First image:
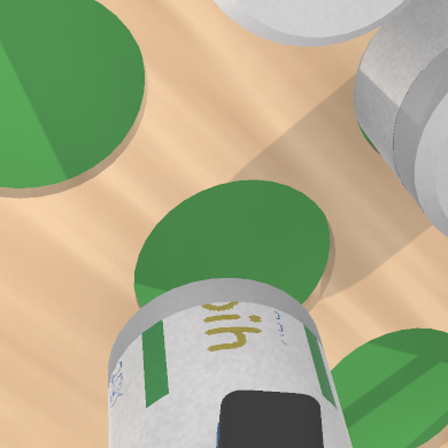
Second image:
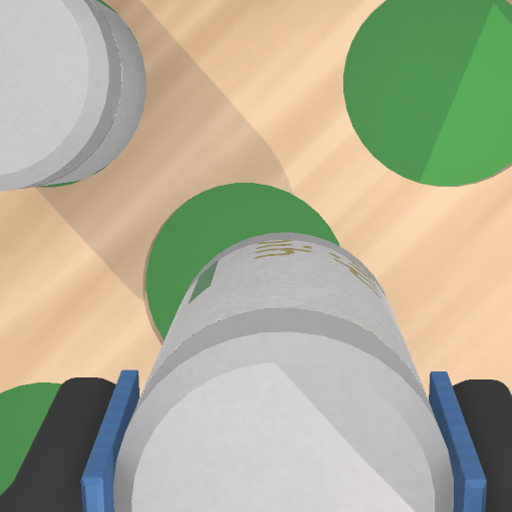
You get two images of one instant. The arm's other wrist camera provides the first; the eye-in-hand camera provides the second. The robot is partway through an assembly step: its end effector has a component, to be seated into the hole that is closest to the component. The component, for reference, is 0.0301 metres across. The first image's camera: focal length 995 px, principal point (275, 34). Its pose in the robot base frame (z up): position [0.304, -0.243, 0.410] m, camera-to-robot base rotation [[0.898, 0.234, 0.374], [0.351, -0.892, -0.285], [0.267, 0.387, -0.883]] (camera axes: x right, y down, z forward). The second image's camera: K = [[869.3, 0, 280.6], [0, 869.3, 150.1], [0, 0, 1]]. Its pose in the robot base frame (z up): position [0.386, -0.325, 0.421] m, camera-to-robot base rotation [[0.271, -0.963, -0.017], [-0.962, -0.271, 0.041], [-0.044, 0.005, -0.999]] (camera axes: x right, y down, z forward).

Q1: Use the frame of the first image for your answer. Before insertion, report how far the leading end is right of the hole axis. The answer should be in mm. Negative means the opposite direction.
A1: -7
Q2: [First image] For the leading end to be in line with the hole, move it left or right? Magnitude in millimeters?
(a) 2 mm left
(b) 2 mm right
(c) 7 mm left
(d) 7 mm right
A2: d
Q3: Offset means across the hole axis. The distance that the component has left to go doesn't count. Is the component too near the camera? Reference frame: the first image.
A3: No
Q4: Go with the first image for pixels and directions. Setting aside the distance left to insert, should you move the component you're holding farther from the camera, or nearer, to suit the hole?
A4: Nearer
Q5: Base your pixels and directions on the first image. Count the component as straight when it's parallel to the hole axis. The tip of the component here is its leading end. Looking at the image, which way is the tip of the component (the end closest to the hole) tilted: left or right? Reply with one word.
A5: right
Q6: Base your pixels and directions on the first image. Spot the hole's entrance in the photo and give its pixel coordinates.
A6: (237, 269)
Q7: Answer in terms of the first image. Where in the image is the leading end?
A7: (214, 354)
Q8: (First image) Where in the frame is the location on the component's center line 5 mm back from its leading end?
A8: (218, 379)
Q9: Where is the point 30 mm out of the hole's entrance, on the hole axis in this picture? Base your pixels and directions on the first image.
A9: (293, 414)
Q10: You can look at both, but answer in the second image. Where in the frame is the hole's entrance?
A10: (245, 285)
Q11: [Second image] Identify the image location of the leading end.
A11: (285, 336)
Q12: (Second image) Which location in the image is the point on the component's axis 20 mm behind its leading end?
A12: (284, 392)
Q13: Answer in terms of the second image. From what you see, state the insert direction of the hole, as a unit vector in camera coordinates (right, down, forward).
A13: [0.04, -0.01, 1.00]
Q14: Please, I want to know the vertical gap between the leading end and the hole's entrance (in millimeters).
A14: 10
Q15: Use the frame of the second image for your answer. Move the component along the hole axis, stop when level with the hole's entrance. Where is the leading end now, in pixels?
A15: (287, 321)
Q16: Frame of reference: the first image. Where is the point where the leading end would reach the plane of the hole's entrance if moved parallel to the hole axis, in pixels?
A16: (200, 308)
